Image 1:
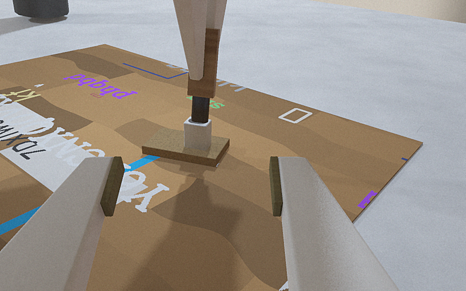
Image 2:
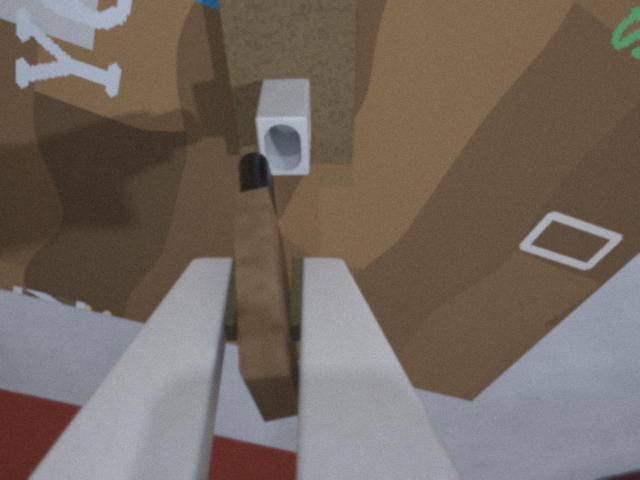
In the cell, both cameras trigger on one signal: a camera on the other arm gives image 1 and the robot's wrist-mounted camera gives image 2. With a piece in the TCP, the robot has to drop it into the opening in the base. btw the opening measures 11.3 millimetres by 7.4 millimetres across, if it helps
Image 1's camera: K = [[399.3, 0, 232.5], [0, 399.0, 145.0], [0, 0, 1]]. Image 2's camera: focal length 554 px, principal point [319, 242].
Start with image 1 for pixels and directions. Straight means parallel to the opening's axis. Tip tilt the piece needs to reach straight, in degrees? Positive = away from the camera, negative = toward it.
+8°
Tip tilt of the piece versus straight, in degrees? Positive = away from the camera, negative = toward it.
-8°
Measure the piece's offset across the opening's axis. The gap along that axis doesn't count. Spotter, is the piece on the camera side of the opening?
Yes
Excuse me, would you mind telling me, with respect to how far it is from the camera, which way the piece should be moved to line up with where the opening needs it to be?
Farther from the camera
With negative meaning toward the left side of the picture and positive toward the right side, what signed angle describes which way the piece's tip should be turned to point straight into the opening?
+4°
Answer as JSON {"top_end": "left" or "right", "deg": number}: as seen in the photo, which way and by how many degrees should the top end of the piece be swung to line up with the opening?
{"top_end": "left", "deg": 4}
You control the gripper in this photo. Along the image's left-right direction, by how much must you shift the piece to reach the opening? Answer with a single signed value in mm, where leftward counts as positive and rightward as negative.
+1.1 mm
